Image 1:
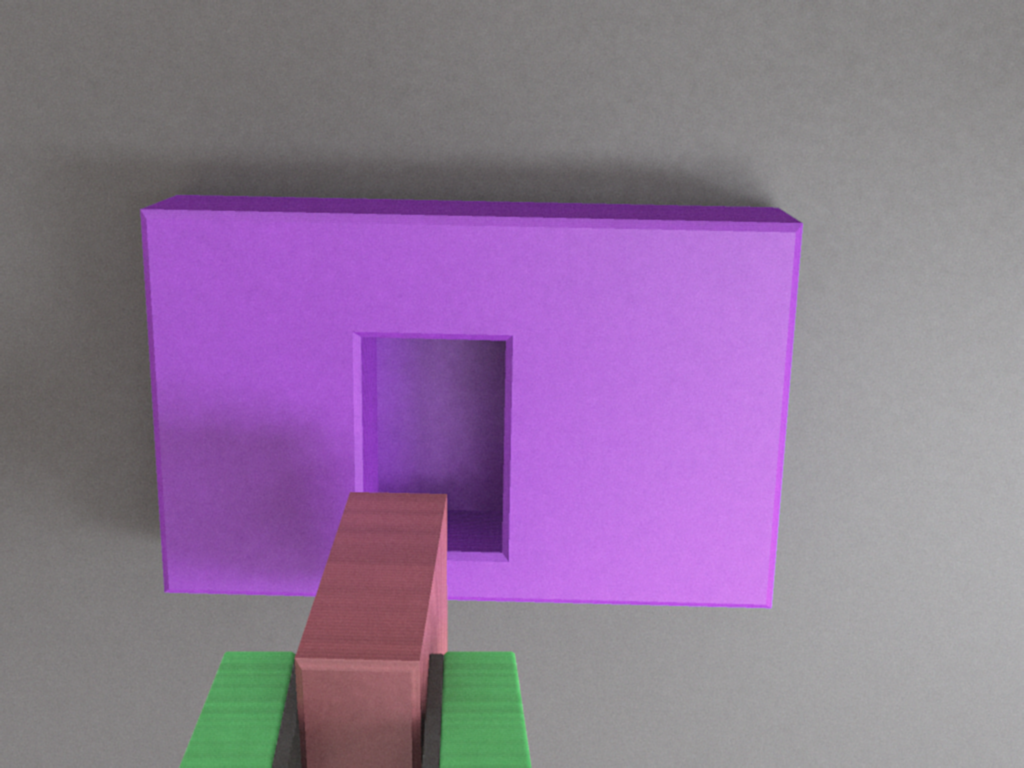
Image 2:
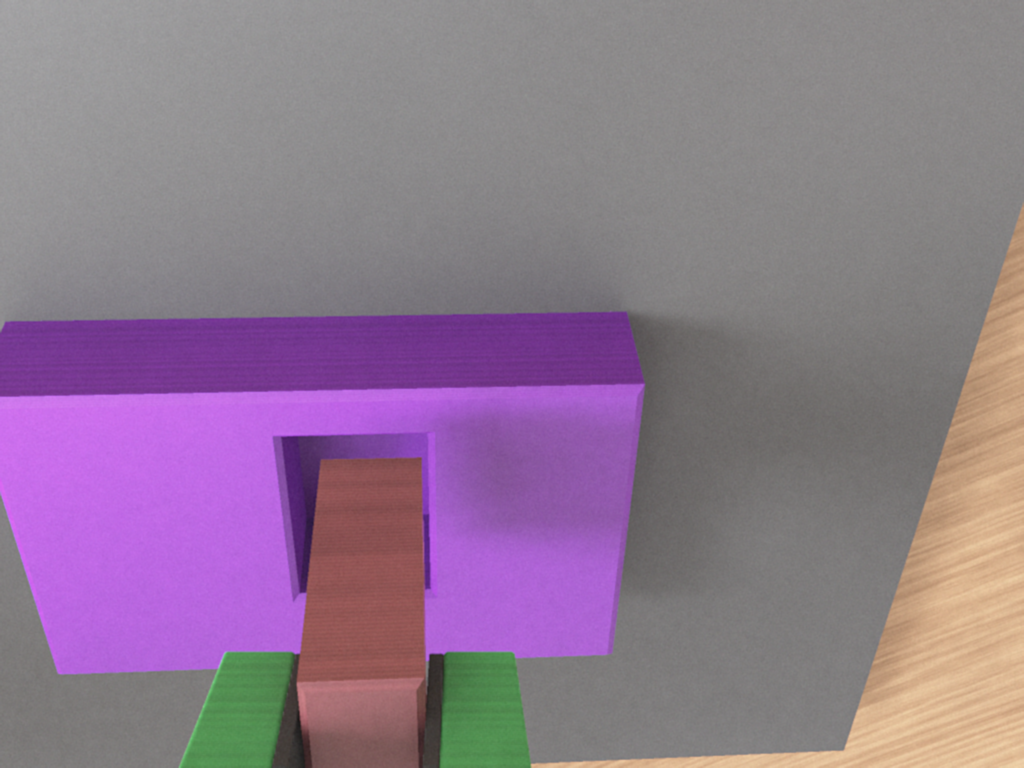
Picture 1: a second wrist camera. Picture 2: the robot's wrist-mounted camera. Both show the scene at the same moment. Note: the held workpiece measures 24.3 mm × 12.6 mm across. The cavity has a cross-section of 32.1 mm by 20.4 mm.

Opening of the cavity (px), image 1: (432, 449)
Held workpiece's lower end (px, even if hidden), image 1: (400, 571)
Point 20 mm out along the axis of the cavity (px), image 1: (419, 499)
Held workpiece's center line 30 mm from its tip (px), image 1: (371, 708)
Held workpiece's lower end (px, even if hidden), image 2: (375, 529)
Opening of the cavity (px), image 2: (360, 522)
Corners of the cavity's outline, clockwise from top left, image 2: (280, 441), (427, 437), (430, 594), (299, 598)
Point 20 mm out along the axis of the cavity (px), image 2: (355, 627)
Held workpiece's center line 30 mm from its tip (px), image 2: (368, 701)
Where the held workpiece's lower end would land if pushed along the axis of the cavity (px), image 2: (377, 457)
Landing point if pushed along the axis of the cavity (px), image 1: (411, 531)
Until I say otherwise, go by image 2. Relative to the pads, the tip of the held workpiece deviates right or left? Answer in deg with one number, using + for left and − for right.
3
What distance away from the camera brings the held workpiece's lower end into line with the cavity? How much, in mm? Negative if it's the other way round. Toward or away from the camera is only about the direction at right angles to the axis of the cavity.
13
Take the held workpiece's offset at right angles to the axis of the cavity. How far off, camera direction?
13 mm too close to the camera.
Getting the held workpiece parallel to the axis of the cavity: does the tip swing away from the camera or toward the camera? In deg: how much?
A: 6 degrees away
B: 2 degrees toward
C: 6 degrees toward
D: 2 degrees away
C
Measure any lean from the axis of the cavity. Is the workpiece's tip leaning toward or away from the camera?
It's leaning away from the camera.
